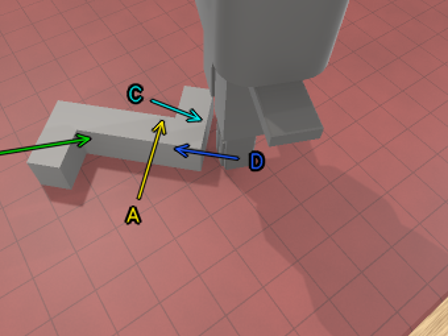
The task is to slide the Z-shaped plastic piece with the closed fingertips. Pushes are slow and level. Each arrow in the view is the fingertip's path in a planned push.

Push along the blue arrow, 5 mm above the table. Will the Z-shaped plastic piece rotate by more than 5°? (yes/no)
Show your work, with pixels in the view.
The push goes from (237, 158) to (176, 149).
In the view, it goes mostly left.
The center of mass is at (129, 136). Projected to the push's height, it's at (131, 142).
The push's line passes through the center of mass.
Pushing left, through the center of mass, slides it with almost no turn.
Answer: no
